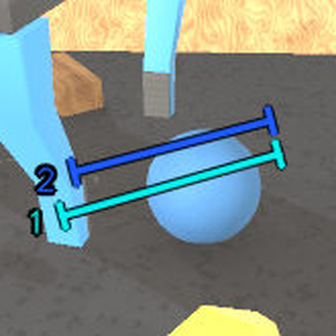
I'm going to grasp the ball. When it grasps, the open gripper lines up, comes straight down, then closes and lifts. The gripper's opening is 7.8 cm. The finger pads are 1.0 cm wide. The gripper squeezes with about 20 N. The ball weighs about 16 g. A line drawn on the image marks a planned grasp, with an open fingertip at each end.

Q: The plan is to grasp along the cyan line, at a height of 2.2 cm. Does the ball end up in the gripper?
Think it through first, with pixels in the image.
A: Open fingertips: (62, 216) and (278, 154)
Way in: clear.
The fingers overlap it by 1.5 cm from their tips.
Width at the pads: 3.6 cm
Once gripped, the pads press on it about 10° from head-on.
Weight: about 16 g
Center of mass: (203, 187), 0.1 cm horizontally from the middle of where it's gripped
The pads can hold that.
Answer: Yes.
